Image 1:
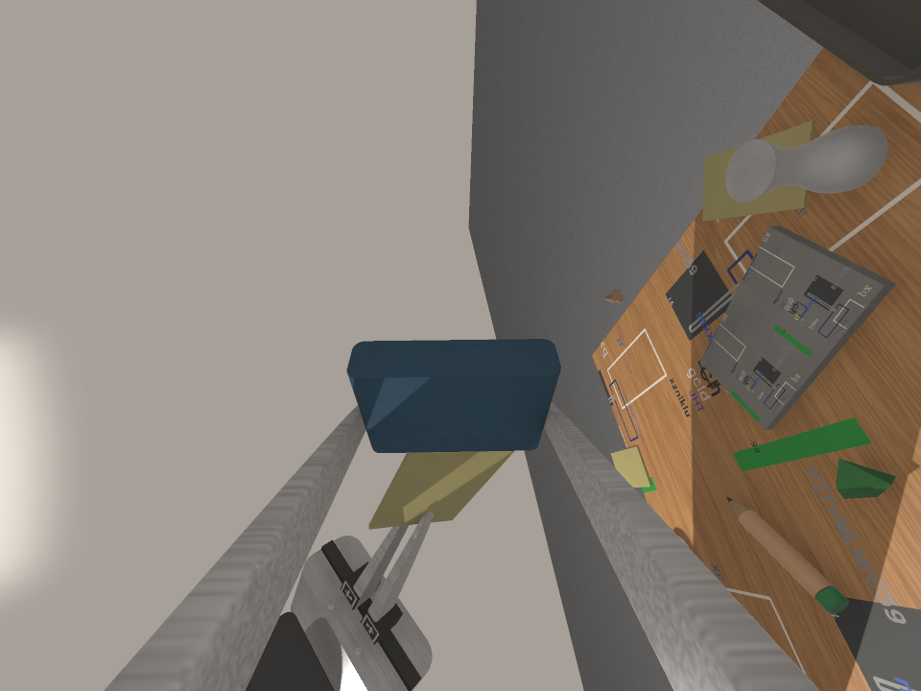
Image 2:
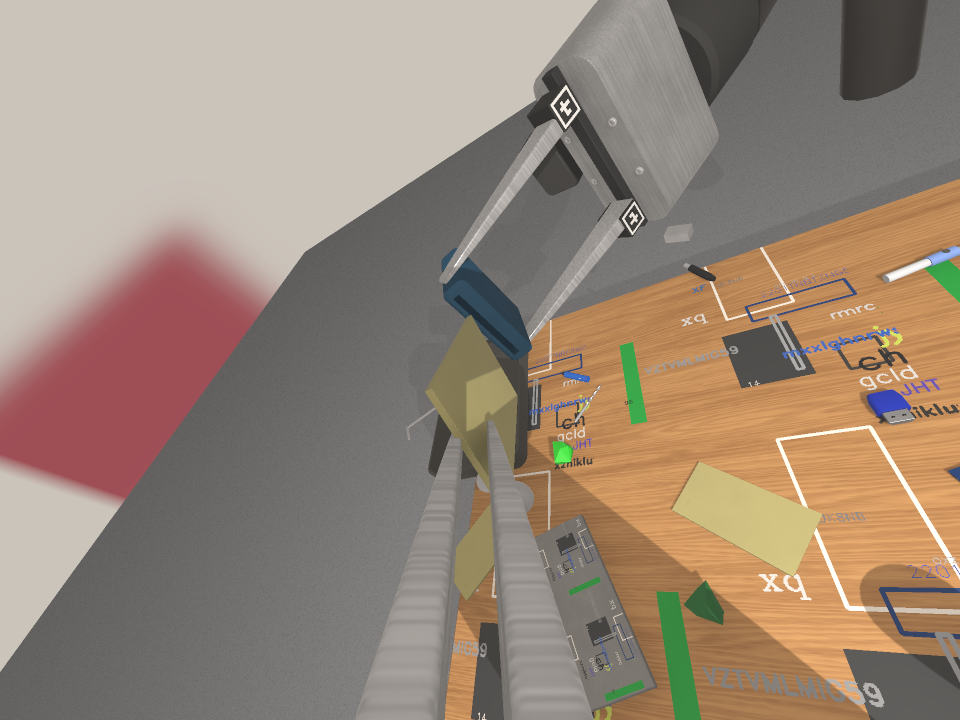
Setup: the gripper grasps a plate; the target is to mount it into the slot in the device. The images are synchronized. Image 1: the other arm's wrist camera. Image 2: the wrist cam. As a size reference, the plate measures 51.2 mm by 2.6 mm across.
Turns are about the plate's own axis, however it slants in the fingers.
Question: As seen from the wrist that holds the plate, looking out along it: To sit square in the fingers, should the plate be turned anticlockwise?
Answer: No

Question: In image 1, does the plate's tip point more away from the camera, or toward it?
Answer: Toward
